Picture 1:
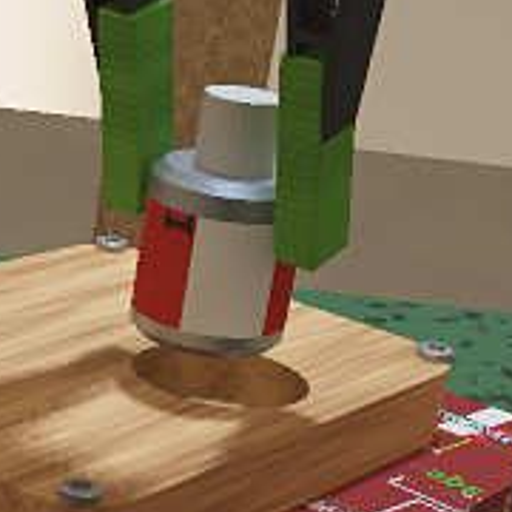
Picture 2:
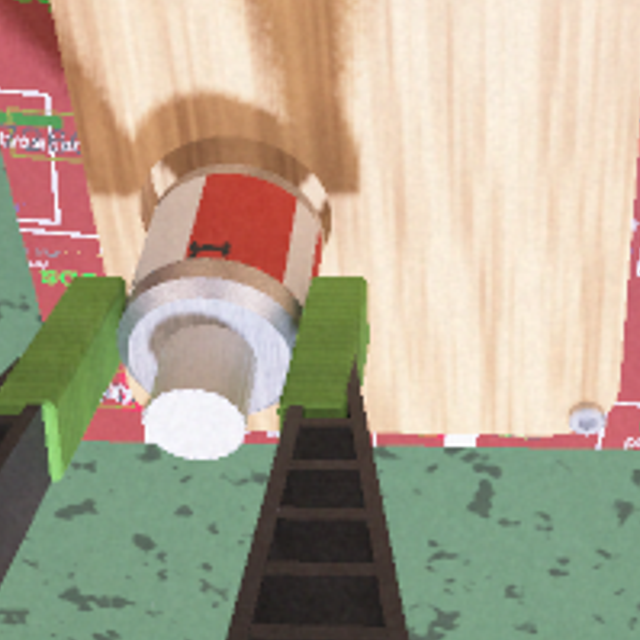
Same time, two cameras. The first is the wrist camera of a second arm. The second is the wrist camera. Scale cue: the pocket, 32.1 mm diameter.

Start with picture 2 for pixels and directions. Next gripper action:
Move the grasped bottle 4.5 mm farther from the camera. Then guide it straight in.
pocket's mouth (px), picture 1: x=220, y=375
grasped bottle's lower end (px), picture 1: x=204, y=335
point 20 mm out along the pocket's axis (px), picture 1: x=239, y=266
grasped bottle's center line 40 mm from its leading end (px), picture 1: x=243, y=106
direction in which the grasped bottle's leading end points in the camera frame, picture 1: [-0.11, 0.89, 0.45]
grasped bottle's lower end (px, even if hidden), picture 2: x=239, y=225
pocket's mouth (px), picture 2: x=235, y=215
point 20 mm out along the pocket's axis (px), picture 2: x=216, y=297
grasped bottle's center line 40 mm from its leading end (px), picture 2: x=197, y=414
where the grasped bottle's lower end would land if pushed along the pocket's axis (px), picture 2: x=246, y=196
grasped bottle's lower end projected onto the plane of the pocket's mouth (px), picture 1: x=197, y=375
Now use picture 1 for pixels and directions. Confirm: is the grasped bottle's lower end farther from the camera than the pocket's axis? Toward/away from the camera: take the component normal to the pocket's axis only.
no
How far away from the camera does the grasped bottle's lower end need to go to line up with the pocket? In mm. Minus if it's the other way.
2.3
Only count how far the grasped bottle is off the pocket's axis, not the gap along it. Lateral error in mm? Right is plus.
-4.0 mm
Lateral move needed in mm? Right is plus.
4.0 mm
